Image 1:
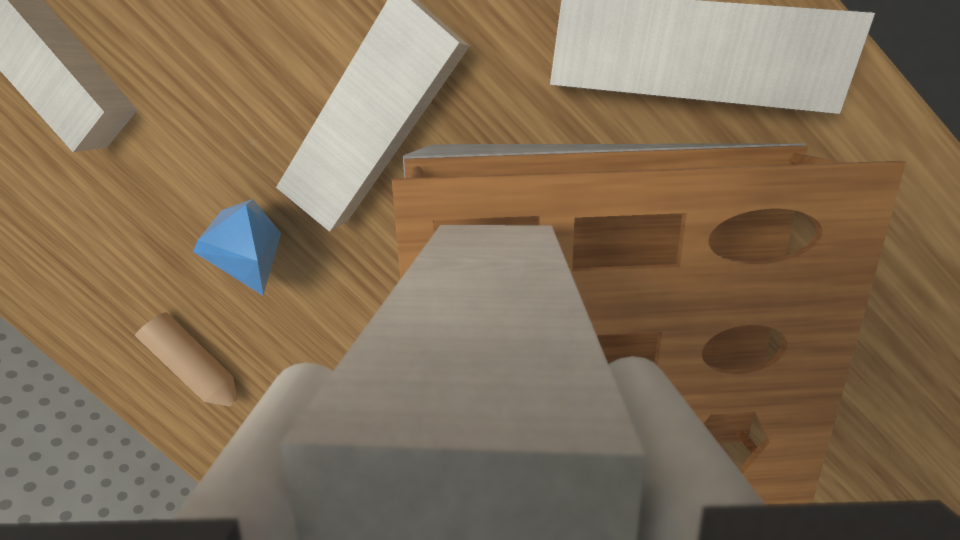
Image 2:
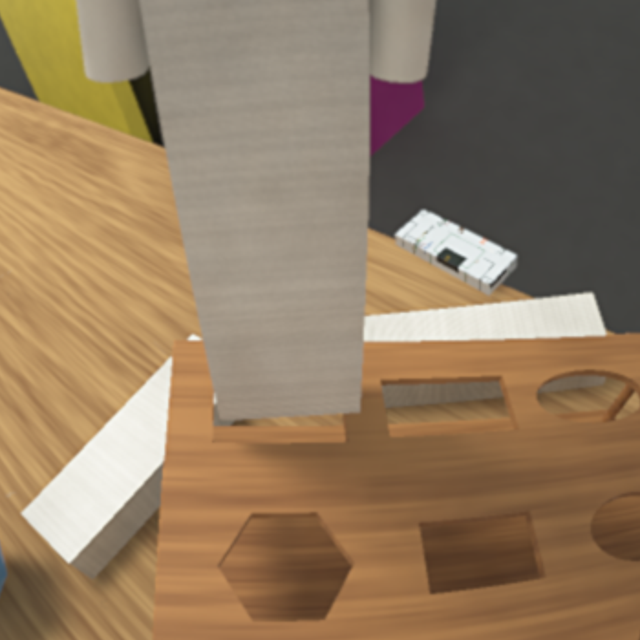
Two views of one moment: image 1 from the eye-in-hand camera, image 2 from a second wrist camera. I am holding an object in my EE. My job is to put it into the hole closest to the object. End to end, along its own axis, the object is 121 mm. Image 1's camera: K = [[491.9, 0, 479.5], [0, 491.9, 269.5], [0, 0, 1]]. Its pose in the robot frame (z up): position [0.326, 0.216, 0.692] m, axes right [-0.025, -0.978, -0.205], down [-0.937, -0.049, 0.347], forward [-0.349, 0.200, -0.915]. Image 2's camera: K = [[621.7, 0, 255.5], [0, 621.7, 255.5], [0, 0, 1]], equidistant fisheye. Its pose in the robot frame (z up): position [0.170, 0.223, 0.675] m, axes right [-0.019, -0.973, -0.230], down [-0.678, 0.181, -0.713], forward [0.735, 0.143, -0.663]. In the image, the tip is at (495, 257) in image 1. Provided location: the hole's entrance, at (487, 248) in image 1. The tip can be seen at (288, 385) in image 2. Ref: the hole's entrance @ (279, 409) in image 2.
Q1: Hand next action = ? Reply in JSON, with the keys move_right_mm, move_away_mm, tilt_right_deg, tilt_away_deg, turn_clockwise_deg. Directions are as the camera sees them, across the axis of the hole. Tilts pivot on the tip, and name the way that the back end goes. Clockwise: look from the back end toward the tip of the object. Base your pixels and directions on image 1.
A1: {"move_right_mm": -2.0, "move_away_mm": 0.2, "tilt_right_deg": 6, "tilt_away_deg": 6, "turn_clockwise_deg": -1}
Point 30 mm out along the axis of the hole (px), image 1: (494, 278)
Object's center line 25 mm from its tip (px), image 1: (492, 278)
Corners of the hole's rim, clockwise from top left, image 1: (433, 220), (540, 215), (539, 276), (436, 280)
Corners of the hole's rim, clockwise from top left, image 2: (214, 376), (340, 377), (348, 441), (212, 442)
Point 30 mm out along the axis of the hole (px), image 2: (286, 344)
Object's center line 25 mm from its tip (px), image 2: (283, 321)
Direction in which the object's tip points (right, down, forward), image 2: [0.09, 0.78, 0.62]
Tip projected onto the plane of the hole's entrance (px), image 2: (285, 407)
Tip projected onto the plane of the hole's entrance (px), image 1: (492, 247)
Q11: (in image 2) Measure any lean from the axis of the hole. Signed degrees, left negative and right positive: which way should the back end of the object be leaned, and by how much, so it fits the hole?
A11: +8°
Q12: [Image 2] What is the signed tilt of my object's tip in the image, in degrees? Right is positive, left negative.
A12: 8°
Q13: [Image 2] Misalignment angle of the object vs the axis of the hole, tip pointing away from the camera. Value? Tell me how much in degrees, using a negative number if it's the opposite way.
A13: -3
